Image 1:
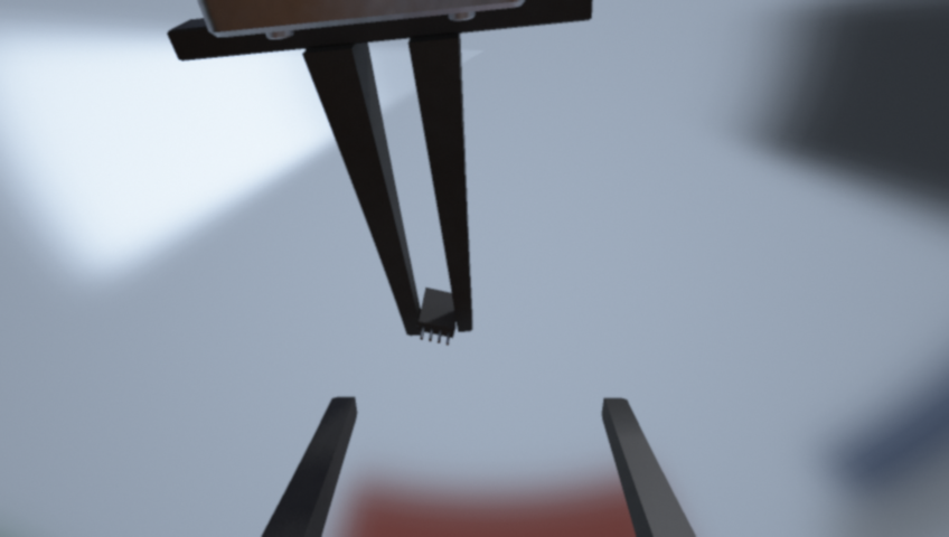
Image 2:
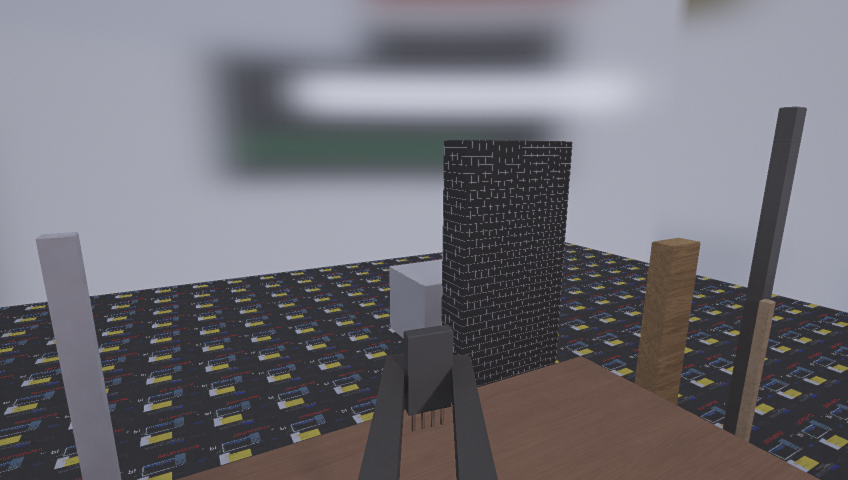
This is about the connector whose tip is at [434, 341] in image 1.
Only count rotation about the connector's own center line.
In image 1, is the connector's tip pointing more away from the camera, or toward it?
Toward
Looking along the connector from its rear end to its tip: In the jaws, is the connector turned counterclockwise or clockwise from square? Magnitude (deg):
Counterclockwise, 19°
